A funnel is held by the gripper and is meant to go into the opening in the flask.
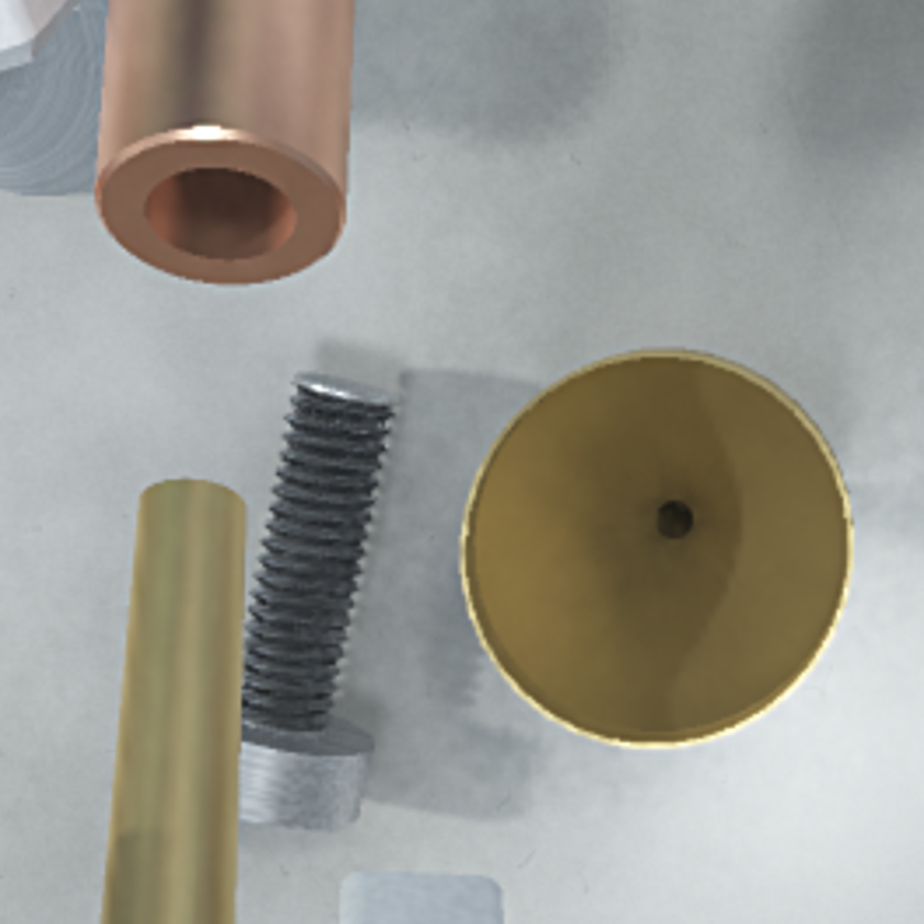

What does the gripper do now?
Shift the funnel 0.7 mm right and 5.0 mm to the far side. Then slide it straight in.
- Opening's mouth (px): (220, 215)
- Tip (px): (192, 505)
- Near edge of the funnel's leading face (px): (194, 478)
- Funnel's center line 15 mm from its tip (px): (178, 740)
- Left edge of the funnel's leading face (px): (138, 501)
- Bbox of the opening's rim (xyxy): [145, 167, 295, 260]
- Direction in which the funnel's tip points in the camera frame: [0.03, -0.97, 0.25]
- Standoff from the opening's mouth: 23.3 mm
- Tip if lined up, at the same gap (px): (201, 545)
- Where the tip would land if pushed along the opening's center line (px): (212, 165)
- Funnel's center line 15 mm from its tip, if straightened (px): (178, 740)
